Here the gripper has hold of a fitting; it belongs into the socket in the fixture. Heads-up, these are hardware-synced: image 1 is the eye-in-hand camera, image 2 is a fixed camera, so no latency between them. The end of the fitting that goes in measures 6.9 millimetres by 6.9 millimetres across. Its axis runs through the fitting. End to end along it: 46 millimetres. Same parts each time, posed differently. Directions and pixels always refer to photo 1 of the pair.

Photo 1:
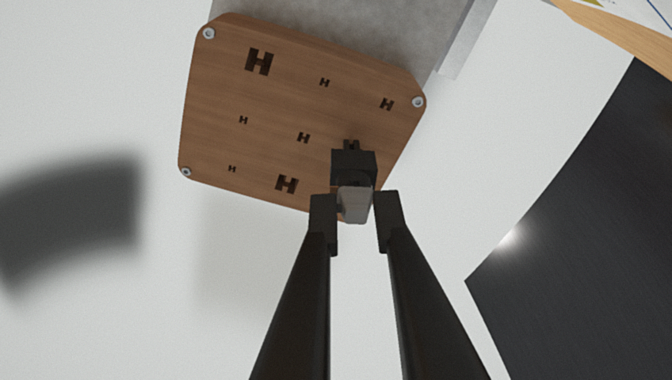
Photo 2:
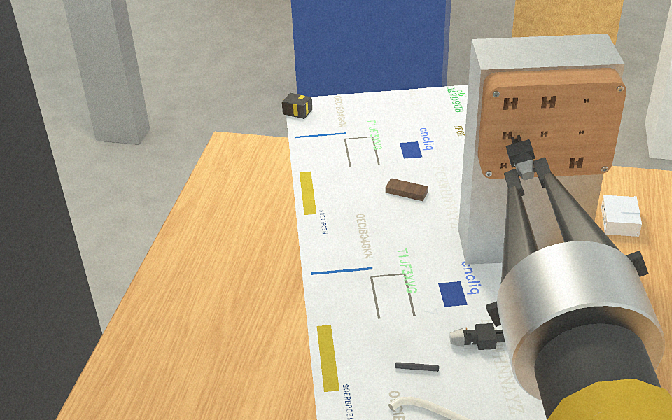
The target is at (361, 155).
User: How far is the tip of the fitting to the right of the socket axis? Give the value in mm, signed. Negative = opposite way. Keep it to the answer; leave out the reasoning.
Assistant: -4
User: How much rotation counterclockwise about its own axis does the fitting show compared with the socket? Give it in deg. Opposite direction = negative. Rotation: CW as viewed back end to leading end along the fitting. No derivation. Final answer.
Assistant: 17
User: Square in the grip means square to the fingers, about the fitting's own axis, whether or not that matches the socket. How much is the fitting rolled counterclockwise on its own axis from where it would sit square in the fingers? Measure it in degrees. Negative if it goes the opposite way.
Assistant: -8
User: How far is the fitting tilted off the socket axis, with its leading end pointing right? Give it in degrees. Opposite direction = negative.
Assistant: 0
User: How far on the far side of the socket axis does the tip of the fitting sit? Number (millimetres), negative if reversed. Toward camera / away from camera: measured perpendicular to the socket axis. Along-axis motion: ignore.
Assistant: -6
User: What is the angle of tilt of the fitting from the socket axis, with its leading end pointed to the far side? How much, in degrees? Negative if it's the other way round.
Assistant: 0
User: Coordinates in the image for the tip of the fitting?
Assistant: (350, 145)

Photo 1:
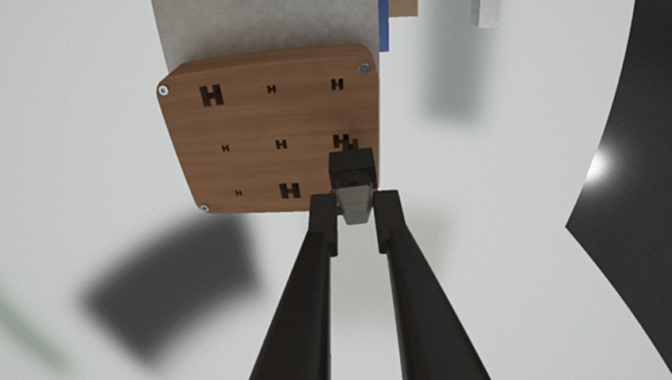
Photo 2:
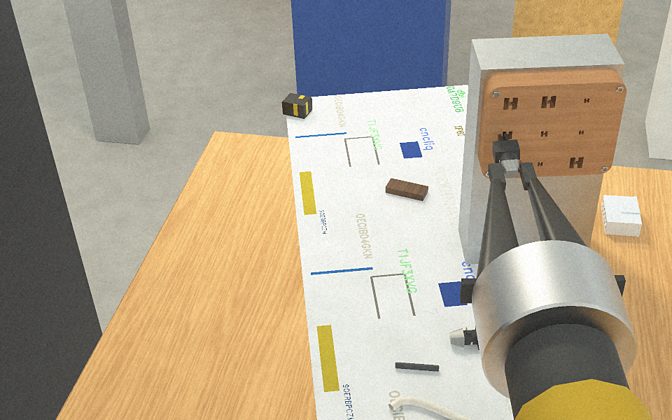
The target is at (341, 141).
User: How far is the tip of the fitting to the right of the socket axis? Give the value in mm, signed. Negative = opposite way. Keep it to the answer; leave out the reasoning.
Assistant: 4
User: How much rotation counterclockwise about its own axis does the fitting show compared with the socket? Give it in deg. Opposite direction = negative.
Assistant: 4
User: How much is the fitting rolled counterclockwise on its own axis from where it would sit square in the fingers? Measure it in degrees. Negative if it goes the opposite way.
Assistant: 4
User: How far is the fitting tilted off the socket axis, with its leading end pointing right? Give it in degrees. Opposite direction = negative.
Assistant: -2
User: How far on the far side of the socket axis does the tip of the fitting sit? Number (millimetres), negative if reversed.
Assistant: 0
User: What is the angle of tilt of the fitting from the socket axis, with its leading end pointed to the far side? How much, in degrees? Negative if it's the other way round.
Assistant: 0
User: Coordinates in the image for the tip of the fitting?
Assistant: (350, 145)

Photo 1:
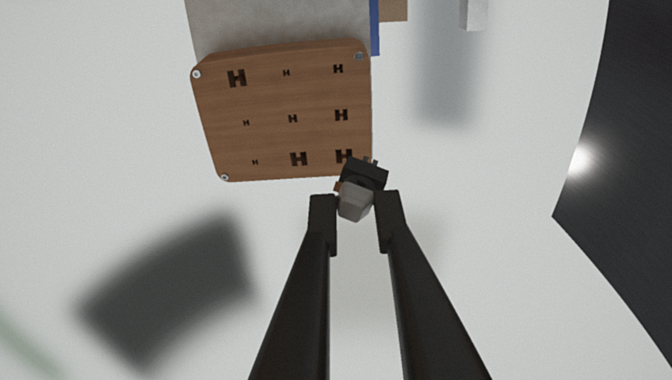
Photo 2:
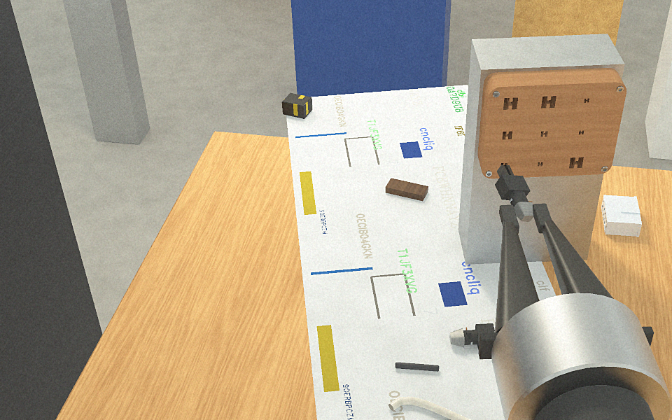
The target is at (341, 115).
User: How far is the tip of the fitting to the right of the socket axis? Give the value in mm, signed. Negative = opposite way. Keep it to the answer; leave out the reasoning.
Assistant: 11
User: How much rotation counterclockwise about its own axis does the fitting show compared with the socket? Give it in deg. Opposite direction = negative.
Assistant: -20
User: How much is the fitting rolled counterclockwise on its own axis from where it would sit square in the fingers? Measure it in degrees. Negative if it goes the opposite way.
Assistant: -22
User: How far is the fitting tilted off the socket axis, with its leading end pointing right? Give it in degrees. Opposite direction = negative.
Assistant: 12
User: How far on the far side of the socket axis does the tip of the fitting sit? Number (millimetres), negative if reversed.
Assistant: 4
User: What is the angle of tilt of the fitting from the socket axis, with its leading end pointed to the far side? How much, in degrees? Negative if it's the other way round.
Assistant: 14
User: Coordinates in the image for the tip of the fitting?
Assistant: (369, 164)

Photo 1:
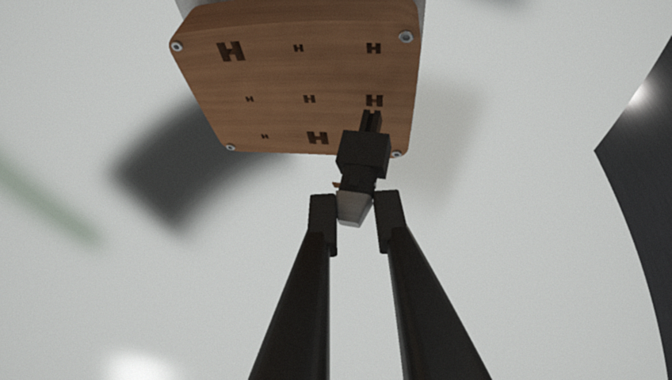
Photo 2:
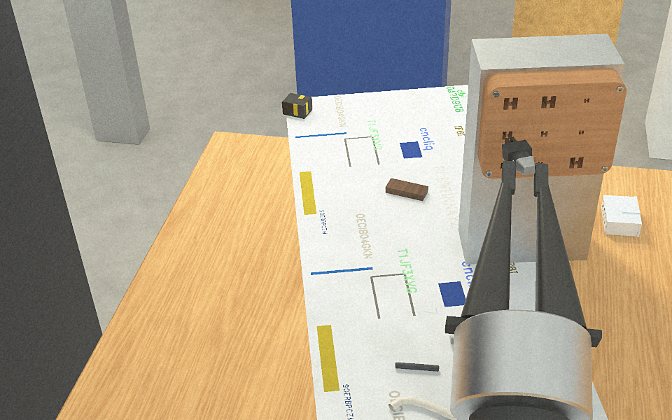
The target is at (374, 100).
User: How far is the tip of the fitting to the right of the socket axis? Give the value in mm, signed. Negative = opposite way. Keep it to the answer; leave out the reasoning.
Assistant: 0
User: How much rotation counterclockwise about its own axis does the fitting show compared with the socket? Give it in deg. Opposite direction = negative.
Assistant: 6
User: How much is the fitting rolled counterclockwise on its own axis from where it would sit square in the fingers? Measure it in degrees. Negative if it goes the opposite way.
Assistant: 10
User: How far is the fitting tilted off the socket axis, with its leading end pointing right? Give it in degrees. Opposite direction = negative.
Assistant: 7
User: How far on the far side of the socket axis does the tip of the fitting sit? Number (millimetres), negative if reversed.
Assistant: 0
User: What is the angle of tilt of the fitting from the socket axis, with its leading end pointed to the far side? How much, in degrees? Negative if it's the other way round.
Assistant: -8
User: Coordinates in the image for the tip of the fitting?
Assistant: (373, 114)

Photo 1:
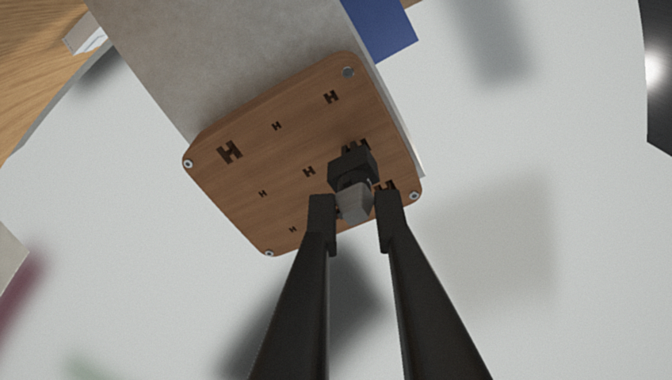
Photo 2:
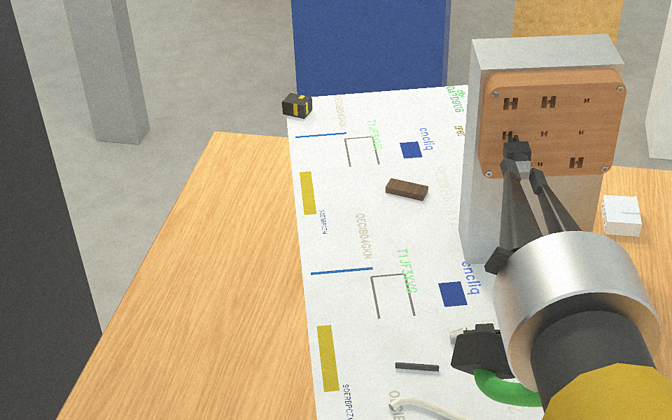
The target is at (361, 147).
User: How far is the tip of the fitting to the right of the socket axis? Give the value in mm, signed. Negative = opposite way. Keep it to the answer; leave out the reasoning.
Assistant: -4
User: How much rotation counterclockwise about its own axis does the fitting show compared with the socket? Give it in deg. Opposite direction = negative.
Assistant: 1
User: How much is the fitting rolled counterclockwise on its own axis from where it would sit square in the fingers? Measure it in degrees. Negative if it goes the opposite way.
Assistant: 27
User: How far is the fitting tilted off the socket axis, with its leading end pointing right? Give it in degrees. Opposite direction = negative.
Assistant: 0
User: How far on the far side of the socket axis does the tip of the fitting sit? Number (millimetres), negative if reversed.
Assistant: 0
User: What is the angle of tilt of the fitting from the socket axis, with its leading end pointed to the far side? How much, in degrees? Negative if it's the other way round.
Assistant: 0
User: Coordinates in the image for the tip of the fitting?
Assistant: (351, 149)
